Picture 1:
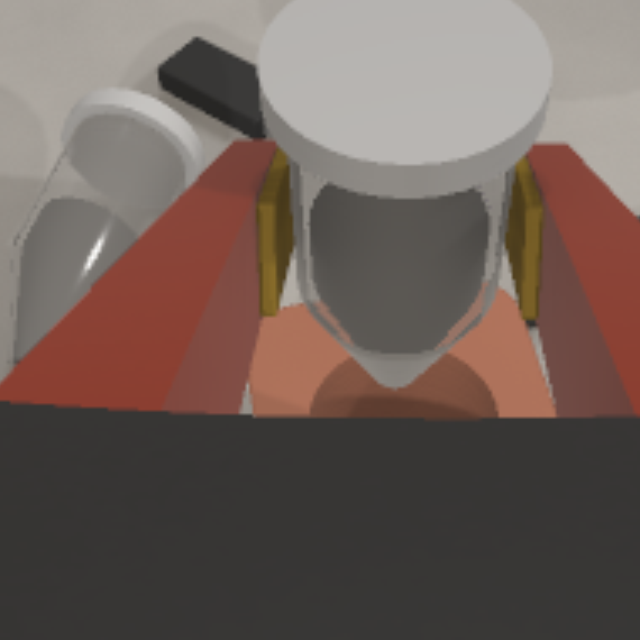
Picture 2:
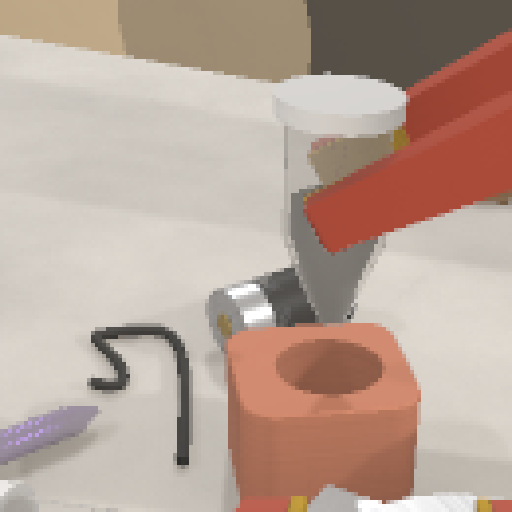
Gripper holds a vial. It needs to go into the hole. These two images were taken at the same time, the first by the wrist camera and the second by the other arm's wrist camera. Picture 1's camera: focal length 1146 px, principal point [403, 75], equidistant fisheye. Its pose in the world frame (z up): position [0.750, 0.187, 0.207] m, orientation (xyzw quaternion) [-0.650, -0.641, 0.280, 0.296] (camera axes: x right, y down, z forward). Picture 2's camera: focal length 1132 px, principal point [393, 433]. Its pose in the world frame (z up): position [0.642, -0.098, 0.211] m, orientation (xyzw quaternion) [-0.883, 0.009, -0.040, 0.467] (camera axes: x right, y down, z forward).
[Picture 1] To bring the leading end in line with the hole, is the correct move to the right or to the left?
right
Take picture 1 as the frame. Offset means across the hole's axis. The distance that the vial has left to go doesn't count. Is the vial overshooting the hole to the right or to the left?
left
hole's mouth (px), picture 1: [404, 421]
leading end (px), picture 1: [394, 369]
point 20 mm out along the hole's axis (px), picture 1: [406, 356]
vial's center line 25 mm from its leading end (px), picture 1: [397, 273]
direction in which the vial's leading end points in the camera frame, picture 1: [-0.02, 0.74, 0.67]
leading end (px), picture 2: [330, 321]
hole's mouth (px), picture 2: [329, 366]
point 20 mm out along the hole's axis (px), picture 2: [331, 306]
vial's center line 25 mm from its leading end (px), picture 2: [334, 240]
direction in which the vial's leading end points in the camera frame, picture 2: [-0.07, 0.83, 0.55]
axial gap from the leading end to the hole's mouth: 16.1 mm
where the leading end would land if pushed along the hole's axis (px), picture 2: [329, 369]
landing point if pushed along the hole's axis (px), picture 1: [393, 420]
